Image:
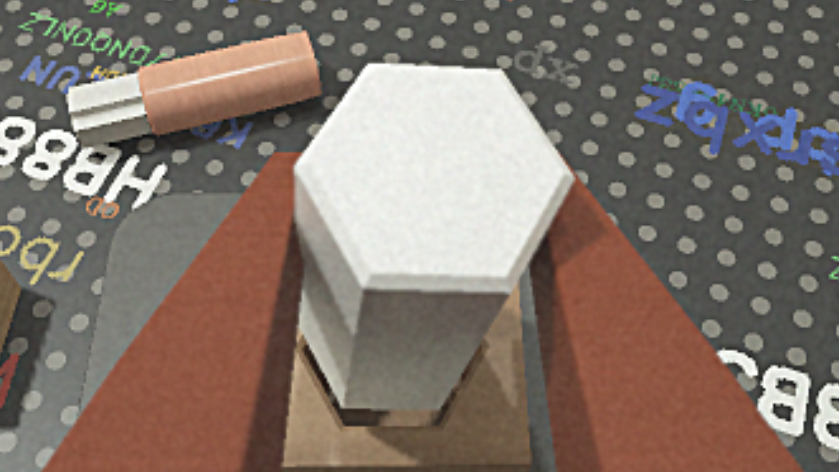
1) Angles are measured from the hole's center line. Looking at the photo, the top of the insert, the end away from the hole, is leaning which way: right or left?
right
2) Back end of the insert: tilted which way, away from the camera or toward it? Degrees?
Toward the camera, 8.8°
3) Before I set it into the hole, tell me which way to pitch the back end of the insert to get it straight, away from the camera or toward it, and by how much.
Away from the camera by 8.8°
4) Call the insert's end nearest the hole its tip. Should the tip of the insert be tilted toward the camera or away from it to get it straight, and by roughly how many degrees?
Toward the camera, 8.8°
